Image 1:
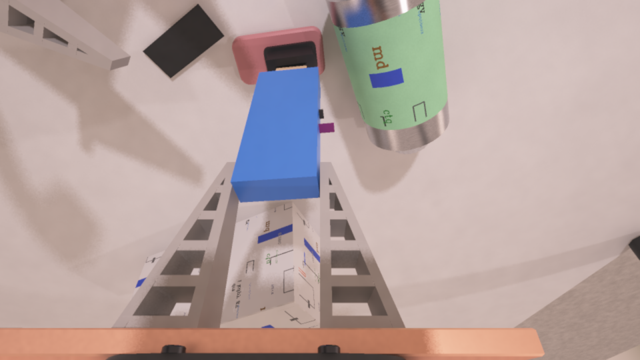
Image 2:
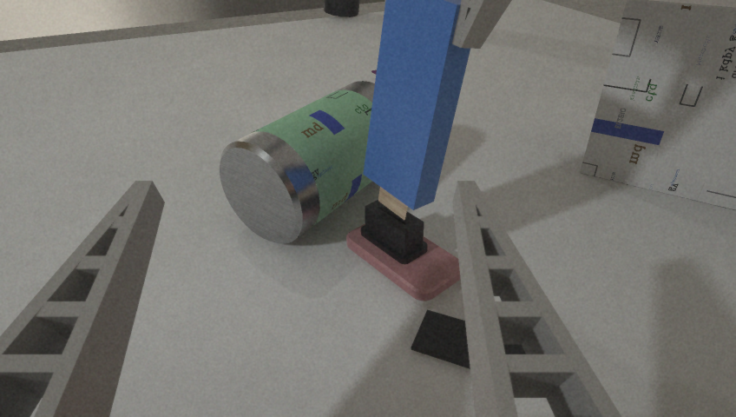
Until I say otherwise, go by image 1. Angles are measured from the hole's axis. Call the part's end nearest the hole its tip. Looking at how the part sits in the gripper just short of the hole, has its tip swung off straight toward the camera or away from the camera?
Its tip has swung 6° toward the camera.
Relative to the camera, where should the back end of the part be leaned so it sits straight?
Toward the camera
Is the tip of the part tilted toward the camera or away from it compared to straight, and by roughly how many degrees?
Toward the camera, 6°
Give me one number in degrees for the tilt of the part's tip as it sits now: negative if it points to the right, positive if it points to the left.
-5°
